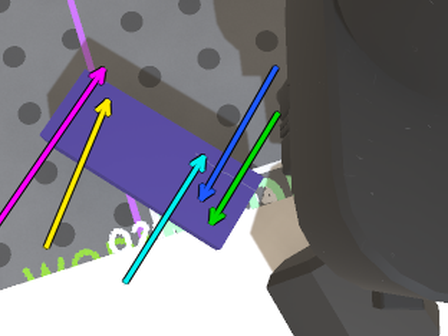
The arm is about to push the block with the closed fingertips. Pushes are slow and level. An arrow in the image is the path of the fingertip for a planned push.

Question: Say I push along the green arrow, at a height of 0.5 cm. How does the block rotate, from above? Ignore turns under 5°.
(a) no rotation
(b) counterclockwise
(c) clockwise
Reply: c
